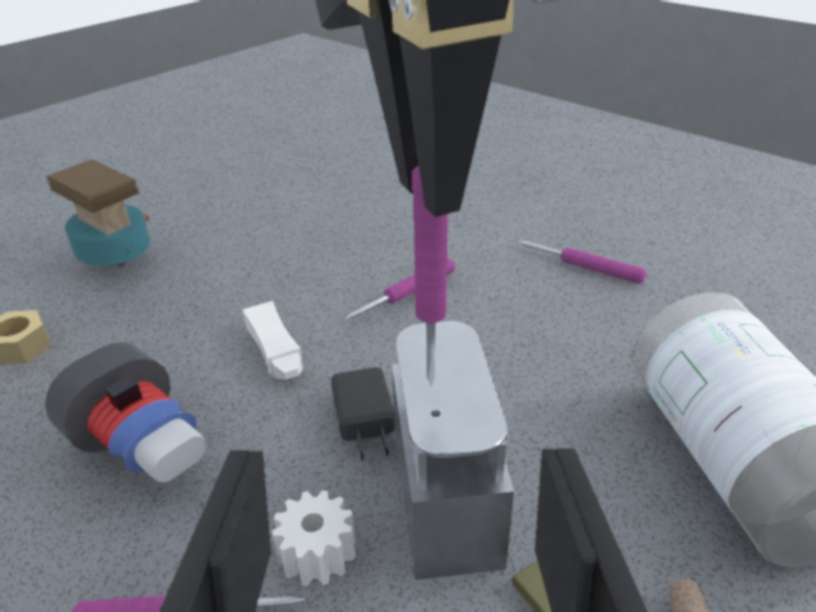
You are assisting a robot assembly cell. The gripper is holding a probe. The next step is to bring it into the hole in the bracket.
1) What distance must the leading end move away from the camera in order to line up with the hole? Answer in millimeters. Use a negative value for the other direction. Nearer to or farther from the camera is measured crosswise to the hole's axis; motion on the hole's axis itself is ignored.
-3.3
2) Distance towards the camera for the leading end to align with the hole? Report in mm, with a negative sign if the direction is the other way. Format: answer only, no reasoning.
+3.3
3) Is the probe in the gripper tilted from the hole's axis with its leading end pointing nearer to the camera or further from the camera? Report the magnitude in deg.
further, 3°
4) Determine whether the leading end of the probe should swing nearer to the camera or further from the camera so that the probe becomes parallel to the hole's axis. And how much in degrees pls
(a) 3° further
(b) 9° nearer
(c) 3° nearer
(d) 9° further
c
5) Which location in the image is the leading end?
(431, 385)
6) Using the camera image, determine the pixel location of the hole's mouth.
(435, 413)
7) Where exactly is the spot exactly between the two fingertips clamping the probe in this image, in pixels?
(428, 199)
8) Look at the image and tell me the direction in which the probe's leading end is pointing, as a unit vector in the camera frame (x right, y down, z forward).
[0.02, 0.77, 0.63]
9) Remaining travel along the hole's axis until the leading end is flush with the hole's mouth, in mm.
11.8 mm
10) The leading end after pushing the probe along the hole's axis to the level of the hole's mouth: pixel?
(431, 407)
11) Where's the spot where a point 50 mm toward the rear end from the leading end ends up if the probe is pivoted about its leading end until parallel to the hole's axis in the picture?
(430, 279)
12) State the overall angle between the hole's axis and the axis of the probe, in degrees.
3°
